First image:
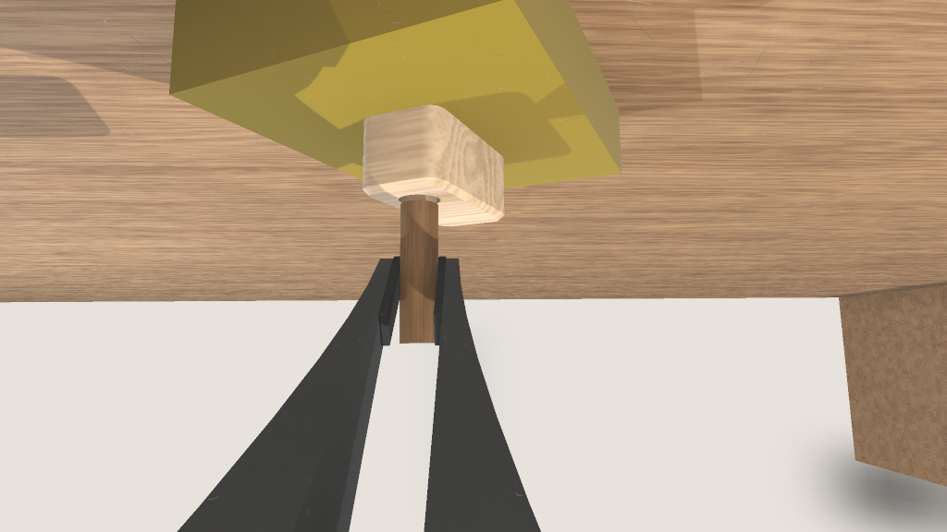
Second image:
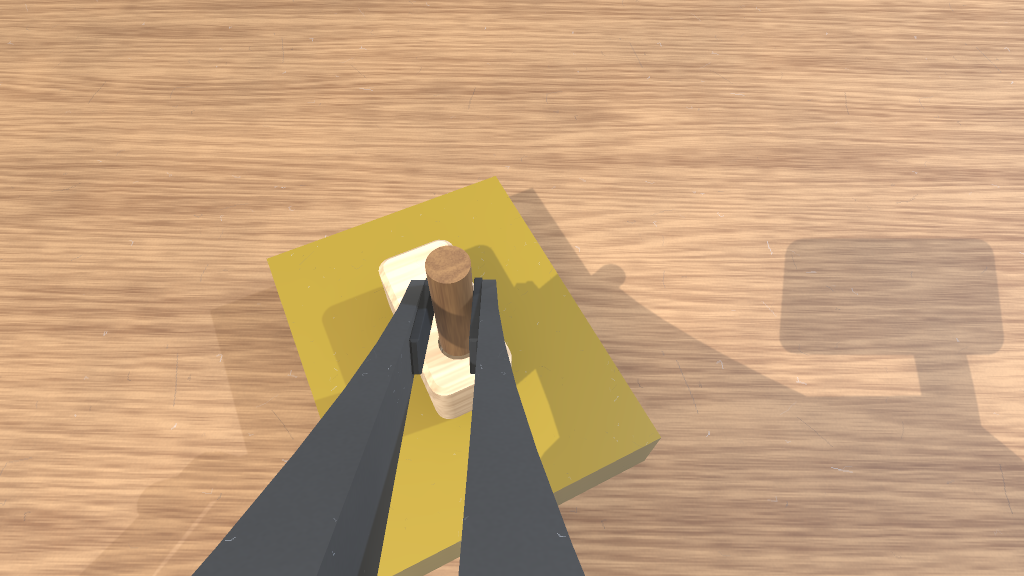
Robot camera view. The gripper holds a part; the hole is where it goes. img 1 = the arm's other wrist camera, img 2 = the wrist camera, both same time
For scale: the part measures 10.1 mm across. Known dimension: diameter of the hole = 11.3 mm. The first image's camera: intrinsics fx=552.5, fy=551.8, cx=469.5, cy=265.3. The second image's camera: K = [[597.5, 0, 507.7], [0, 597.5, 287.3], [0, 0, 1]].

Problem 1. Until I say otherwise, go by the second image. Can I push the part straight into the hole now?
Yes. It's lined up and straight, so push it straight in.
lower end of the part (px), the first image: [419, 205]
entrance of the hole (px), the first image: [419, 200]
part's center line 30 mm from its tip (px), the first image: [419, 317]
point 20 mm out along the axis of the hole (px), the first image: [419, 273]
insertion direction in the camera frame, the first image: [-0.01, -0.99, 0.14]
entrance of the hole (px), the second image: [458, 340]
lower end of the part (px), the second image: [458, 339]
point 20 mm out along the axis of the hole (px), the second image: [453, 304]
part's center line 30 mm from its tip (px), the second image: [450, 280]
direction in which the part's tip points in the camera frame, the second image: [-0.01, 0.52, 0.85]
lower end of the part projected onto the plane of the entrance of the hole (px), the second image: [458, 341]
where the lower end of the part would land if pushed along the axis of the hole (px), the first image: [419, 199]
